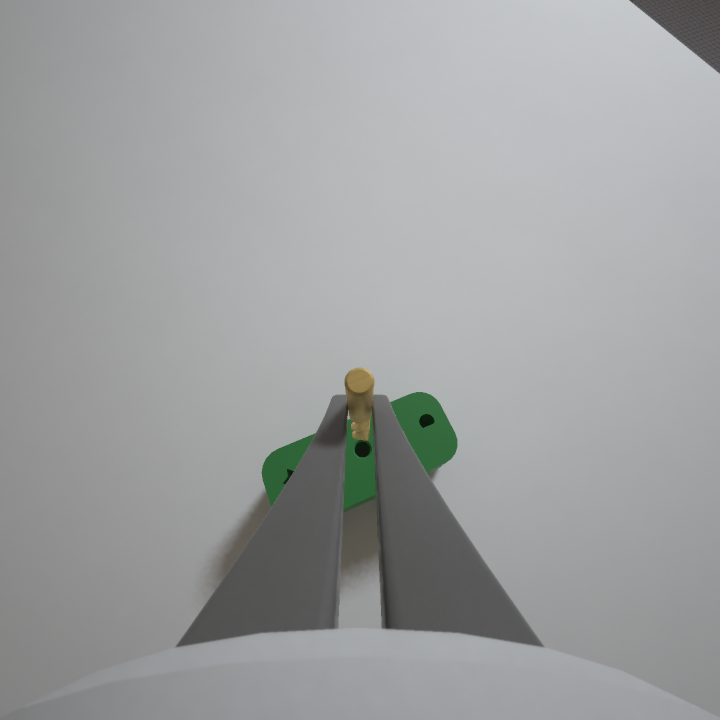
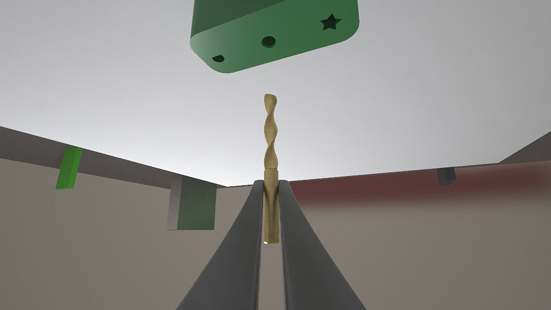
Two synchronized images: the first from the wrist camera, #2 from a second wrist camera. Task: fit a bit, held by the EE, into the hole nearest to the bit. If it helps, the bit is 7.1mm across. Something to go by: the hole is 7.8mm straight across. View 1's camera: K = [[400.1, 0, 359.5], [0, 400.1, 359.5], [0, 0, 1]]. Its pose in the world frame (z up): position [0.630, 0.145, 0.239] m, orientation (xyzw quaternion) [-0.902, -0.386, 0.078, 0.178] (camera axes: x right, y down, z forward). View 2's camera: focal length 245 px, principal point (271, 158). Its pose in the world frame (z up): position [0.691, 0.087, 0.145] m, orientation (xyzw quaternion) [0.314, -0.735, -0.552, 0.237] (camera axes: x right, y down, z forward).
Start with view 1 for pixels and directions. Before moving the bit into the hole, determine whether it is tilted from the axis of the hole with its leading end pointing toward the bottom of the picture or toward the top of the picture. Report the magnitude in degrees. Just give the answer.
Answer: 2° up
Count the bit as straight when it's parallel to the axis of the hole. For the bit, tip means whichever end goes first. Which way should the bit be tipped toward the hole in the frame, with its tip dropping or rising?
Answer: dropping
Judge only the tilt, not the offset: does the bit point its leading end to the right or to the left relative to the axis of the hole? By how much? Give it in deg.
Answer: 0°
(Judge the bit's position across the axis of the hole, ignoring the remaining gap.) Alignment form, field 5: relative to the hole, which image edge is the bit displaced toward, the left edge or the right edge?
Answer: Left edge
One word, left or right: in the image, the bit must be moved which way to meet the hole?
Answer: right
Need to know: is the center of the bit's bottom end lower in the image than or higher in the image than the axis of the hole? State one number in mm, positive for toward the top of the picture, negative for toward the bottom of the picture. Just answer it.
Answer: -1
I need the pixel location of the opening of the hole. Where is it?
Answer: (362, 449)
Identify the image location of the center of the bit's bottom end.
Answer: (360, 435)
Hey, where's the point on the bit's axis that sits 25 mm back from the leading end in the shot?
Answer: (360, 423)
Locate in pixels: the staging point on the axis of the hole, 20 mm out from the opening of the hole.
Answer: (362, 441)
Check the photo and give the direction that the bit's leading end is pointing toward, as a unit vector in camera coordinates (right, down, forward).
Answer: [0.01, 0.34, 0.94]
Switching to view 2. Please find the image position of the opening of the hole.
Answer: (269, 42)
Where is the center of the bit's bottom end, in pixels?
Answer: (270, 95)
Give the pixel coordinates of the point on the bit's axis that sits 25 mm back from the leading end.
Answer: (270, 138)
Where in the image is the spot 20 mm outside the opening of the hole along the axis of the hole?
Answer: (269, 71)
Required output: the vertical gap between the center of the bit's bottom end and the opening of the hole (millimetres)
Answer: 36
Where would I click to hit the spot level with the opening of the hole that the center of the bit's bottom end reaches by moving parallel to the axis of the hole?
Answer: (270, 41)
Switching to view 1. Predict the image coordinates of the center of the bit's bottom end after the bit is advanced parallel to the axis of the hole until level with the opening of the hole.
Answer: (360, 450)
